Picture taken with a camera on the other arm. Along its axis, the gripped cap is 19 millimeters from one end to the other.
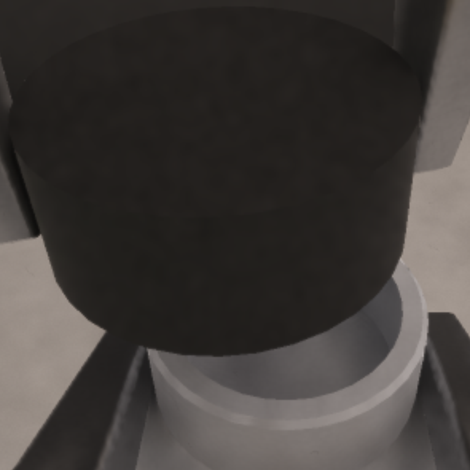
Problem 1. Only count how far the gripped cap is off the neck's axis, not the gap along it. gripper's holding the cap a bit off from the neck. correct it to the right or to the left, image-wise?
to the right

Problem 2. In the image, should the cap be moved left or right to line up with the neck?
Right

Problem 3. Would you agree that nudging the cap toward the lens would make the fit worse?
No
